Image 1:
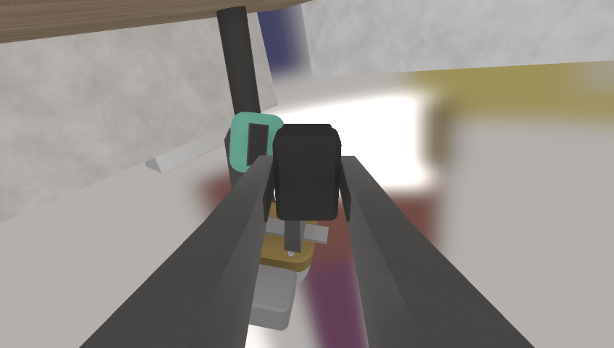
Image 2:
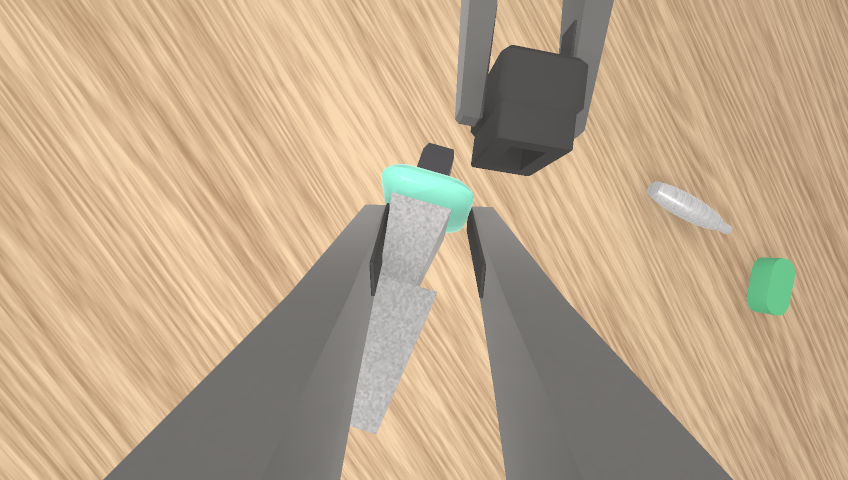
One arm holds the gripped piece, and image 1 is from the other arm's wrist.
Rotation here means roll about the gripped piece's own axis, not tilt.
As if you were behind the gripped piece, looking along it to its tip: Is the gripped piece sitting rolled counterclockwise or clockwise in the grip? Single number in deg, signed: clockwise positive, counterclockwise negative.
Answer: 2
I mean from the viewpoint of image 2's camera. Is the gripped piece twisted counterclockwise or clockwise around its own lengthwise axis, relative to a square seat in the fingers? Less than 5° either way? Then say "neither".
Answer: neither
